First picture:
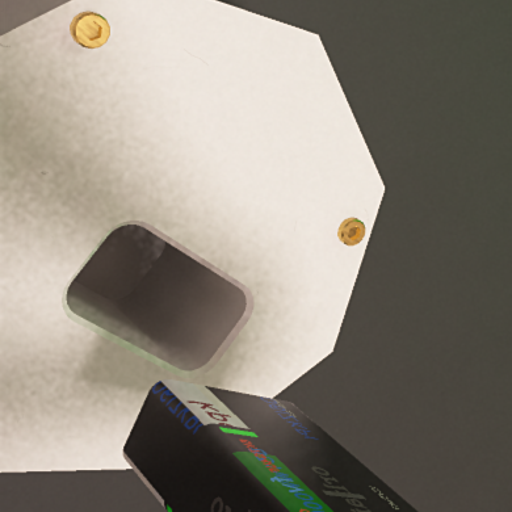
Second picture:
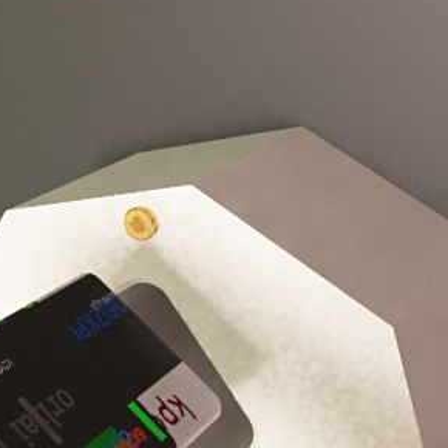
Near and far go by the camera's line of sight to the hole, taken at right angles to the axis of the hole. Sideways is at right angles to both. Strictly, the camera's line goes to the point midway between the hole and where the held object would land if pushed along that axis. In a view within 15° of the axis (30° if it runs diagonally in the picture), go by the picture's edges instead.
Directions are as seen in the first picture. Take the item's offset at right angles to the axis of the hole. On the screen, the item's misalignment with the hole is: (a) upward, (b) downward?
(b) downward
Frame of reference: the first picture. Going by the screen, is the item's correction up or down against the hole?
The correction is up on the screen.
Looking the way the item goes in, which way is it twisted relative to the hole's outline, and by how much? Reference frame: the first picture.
Counterclockwise, 14°
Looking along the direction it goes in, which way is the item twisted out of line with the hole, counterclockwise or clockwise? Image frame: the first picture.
It's twisted 14° counterclockwise out of line.
